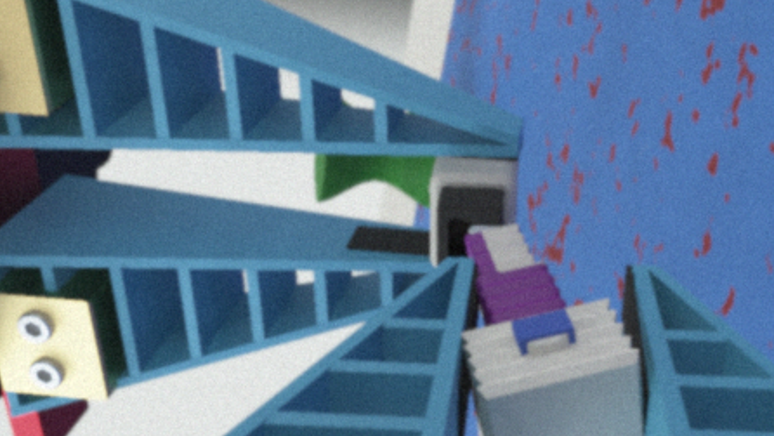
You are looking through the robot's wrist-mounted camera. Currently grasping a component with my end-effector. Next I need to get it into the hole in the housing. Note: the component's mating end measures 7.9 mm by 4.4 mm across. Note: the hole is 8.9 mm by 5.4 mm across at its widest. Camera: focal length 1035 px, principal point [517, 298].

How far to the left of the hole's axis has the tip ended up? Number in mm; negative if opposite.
-2.4

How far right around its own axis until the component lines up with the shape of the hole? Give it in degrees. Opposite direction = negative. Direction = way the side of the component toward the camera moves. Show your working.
Across its tip, its midline runs from [475, 247] to [502, 241]
Matched to the hole, that would run from [475, 245] to [502, 243]
So it's rolled about 10° left
Answer: +10

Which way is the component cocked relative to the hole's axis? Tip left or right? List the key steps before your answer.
Tip at [489, 244]
30 mm back along its center line: [548, 388]
If it were straight, that would be at [473, 389]
The difference has a component of 74.9 px right
At about 10.34 px/mm, that's 74.9 / 10.34 = 7.2 mm
Its rear end leans asin(7.2 / 30) = 14° that way, so its tip points left
Answer: Left

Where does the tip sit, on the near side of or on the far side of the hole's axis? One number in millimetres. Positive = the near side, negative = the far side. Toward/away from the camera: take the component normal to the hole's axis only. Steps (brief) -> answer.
Tip at [489, 244], hole at [468, 249]
Gap along the axis ≈ 6.5 mm
Pushed straight in, it lands at [491, 221]
Its miss has a component of 31.5 px to the near side
Scale that way ≈ 6.98 px/mm
Offset = 31.5 / 6.98 = 4.5 mm
Answer: +4.5
